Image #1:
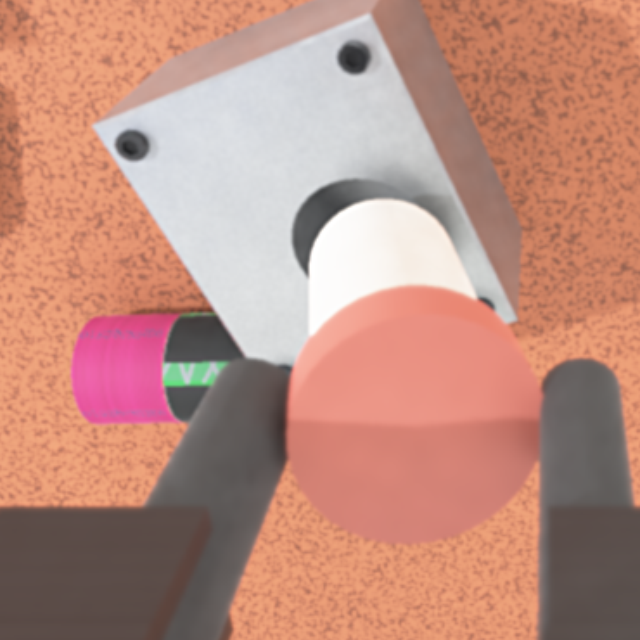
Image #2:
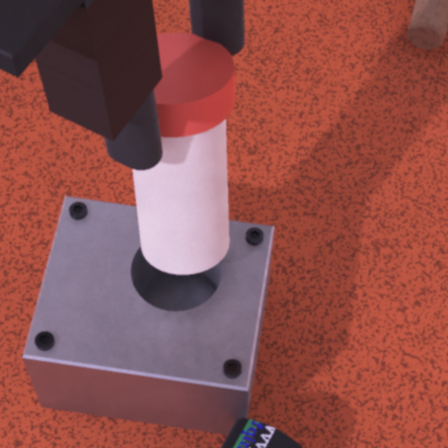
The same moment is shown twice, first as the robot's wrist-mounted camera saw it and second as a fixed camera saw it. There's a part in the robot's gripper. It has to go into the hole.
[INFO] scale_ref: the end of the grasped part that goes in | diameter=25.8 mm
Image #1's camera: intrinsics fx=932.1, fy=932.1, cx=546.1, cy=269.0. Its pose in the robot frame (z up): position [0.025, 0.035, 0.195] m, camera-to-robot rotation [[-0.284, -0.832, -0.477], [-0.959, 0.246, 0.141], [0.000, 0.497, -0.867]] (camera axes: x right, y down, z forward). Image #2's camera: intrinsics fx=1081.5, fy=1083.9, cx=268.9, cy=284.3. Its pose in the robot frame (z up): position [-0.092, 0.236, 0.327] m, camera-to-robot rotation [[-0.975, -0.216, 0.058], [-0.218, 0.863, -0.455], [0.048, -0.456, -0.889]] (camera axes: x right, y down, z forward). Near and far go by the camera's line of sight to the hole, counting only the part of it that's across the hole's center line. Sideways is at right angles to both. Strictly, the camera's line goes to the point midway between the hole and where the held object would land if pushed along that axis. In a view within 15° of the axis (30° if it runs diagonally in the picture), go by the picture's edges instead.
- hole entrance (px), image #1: (363, 244)
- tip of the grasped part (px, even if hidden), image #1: (383, 266)
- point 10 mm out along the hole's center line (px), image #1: (354, 270)
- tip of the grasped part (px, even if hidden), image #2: (185, 245)
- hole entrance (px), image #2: (176, 270)
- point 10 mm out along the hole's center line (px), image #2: (175, 254)
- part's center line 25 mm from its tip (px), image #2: (180, 180)
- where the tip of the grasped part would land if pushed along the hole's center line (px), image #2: (186, 258)
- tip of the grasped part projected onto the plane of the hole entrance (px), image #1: (389, 246)
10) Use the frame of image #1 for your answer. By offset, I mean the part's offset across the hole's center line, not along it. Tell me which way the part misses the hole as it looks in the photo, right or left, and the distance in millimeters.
Right, 4.7 millimeters
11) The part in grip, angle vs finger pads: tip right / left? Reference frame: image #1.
left
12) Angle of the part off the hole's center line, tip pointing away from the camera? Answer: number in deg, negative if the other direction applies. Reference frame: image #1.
14
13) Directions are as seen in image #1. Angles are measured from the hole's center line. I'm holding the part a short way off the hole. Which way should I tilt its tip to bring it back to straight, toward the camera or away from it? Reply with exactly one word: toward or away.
toward
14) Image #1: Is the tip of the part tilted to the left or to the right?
The tip is tilted to the left.
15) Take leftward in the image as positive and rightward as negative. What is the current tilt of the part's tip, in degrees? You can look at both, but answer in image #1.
9°
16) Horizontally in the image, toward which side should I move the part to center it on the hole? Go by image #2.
The left.
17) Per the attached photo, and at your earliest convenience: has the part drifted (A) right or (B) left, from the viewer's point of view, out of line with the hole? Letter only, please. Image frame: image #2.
A
